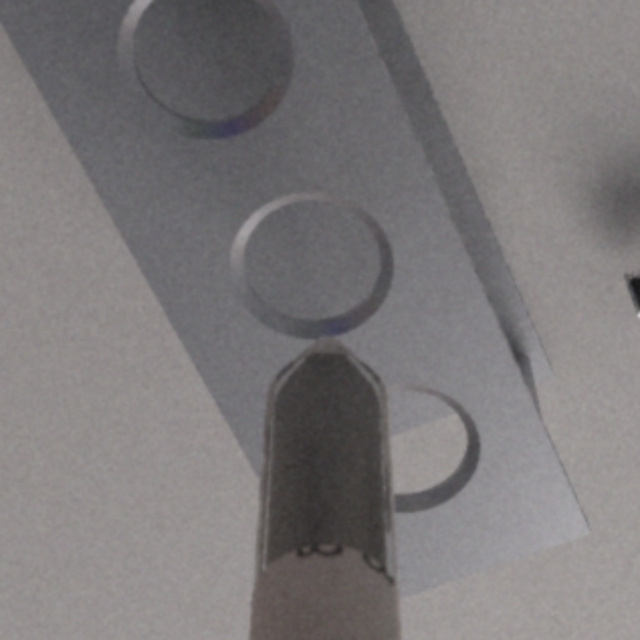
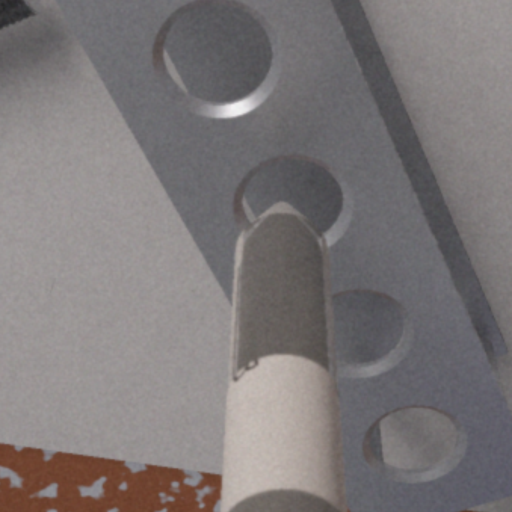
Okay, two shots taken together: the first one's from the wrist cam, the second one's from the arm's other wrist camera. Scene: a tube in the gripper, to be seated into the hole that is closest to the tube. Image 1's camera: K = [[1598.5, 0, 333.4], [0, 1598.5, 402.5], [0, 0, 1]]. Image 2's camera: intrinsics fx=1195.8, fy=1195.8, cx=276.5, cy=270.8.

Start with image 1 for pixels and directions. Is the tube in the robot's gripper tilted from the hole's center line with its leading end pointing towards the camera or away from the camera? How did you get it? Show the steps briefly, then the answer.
Leading end at [327, 348]
50 mm back along its center line: [326, 570]
If it were straight, that would be at [325, 560]
The difference has a component of 9.3 px away from the camera
At about 6.93 px/mm, that's 9.3 / 6.93 = 1.3 mm
Its back end leans asin(1.3 / 50) = 1° that way, so its leading end points towards the camera
Answer: Towards
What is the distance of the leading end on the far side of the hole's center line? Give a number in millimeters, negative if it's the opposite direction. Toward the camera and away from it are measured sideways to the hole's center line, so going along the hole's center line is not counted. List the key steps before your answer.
Image 1: leading end at [327, 348], hole at [311, 267]
Image 2: leading end at [281, 211], hole at [293, 207]
Let g be the gap along the axis, d the offset away from image 1's camera, and s the offset to the right in image 1
s ≈ 2.5 mm
In image 1 it looks 11.4 mm out along the axis: 0.45 g + 0.9 d - 0.01 s = 11.4
In image 2 it looks 0.7 mm out along the axis: 0.52 g - 0.85 d - 0.04 s = 0.7
Solving: g = 12.3 mm, d = 6.6 mm
Answer: 6.6
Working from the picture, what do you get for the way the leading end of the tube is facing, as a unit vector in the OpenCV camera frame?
[0.00, -0.54, 0.84]
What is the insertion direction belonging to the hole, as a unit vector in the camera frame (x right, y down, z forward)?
[0.00, -0.52, 0.85]
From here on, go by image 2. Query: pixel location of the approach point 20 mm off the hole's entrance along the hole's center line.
[294, 263]
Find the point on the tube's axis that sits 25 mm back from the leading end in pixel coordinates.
[282, 284]
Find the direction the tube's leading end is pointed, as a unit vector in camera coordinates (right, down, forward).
[0.00, -0.54, 0.84]
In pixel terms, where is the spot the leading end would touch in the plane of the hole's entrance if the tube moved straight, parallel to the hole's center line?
[281, 178]
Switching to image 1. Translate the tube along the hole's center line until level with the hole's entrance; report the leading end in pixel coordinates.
[327, 307]
